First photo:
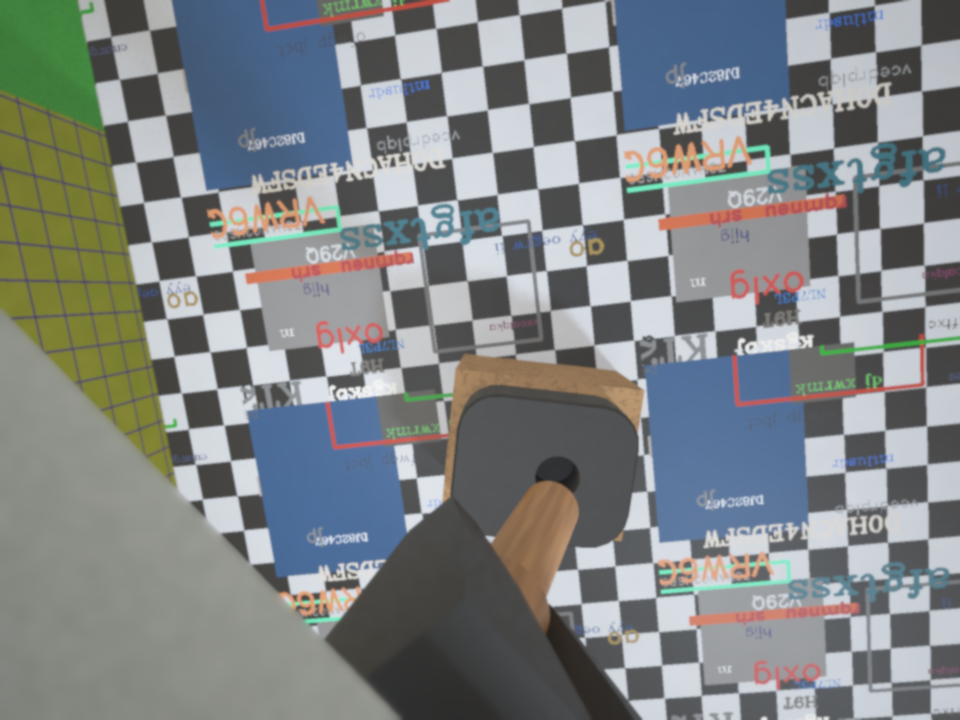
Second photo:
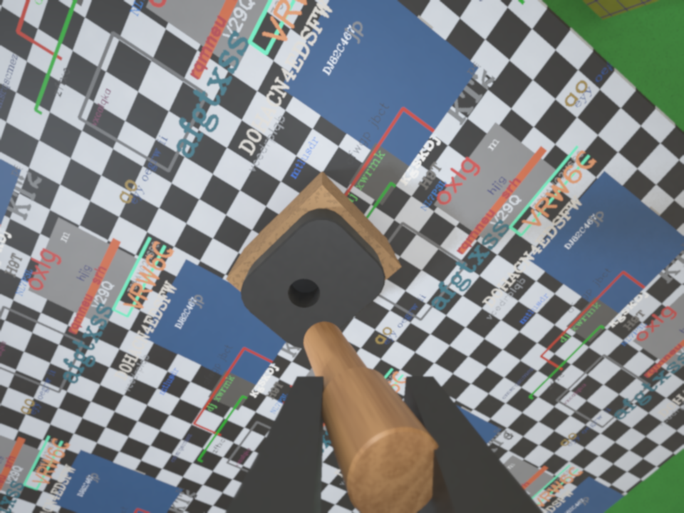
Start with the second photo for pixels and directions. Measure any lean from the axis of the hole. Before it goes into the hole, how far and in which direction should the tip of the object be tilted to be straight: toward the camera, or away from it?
14° toward the camera

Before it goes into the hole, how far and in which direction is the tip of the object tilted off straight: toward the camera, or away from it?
14° away from the camera

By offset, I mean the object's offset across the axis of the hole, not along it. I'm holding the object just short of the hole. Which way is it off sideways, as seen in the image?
Right.

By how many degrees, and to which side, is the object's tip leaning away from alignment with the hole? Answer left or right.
10 degrees, left

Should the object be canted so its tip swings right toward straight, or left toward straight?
Right

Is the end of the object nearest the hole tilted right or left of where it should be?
left

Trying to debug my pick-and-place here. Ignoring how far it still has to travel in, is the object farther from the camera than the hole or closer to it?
Closer

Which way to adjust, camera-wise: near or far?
Far.

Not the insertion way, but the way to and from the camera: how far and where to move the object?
0.9 mm farther from the camera
